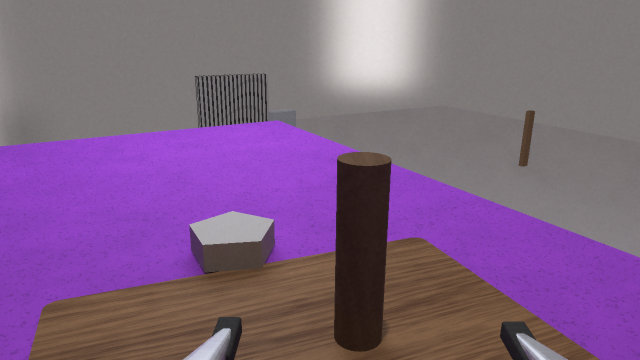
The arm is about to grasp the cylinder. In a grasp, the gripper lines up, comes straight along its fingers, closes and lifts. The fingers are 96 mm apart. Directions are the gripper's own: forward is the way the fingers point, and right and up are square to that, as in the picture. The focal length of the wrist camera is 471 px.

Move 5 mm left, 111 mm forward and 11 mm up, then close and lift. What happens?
It's held firmly, and lifts cleanly.

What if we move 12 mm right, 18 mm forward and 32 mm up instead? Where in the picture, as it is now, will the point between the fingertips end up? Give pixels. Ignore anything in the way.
(401, 229)

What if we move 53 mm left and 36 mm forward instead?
(245, 276)

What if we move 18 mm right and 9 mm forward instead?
(415, 313)
